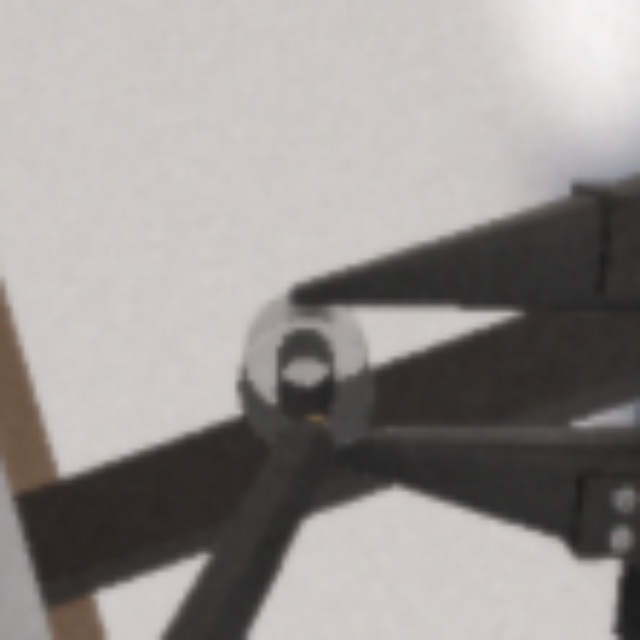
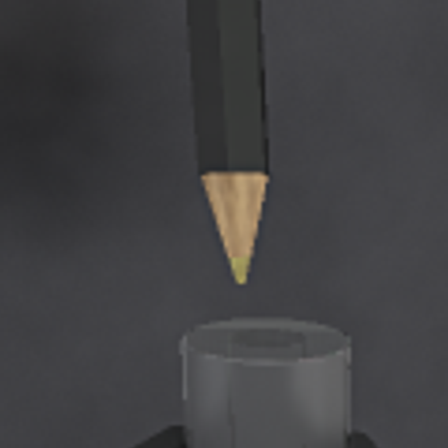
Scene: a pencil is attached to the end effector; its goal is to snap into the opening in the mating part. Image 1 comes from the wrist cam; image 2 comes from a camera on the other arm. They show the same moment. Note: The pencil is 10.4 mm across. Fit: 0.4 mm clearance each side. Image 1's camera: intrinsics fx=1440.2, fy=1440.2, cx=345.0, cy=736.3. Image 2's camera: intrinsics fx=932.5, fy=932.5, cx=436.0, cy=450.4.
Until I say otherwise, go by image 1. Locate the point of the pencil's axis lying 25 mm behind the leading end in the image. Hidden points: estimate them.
x=295, y=467

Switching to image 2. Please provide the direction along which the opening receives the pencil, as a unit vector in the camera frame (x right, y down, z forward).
[-0.06, 0.93, 0.37]

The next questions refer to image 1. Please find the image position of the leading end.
x=321, y=421

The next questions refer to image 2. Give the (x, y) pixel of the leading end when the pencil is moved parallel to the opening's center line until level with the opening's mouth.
x=242, y=341

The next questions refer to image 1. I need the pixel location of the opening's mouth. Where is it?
x=306, y=391

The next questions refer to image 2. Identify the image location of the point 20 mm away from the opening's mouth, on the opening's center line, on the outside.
x=266, y=198

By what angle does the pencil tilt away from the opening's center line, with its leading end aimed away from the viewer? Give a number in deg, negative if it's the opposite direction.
-10

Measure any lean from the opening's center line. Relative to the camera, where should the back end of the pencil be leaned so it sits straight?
Toward the camera

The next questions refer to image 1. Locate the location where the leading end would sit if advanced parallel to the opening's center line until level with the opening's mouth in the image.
x=320, y=409

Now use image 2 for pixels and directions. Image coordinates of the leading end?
x=241, y=282

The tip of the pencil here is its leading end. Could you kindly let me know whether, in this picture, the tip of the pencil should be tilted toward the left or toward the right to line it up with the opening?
The tip should be tilted toward the left.

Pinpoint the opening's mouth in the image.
x=267, y=338

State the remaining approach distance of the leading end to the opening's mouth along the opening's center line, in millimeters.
9 mm

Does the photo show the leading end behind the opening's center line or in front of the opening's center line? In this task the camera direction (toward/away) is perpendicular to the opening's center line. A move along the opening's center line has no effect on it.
In front

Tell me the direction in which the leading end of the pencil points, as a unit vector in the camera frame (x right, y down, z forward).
[0.02, 0.98, 0.21]

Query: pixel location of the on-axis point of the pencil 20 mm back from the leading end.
x=232, y=134
